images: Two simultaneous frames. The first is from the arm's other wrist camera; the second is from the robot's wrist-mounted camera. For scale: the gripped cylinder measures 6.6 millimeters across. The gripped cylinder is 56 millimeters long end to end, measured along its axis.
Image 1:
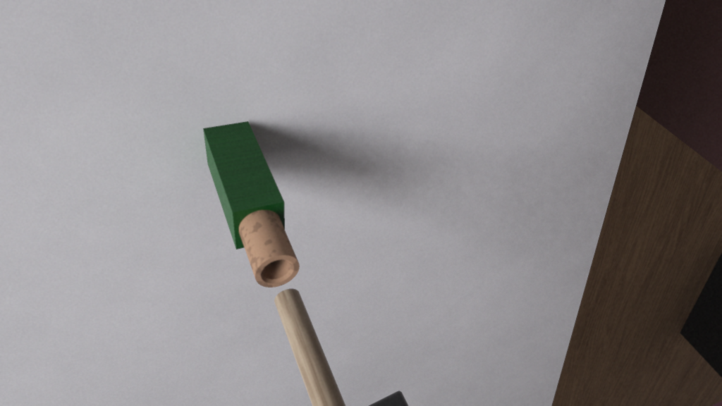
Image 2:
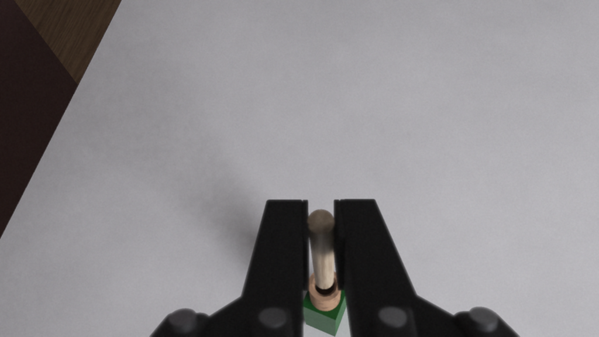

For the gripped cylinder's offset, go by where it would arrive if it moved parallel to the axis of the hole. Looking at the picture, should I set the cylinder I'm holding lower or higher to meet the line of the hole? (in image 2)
higher

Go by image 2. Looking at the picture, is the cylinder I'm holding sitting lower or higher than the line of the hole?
lower
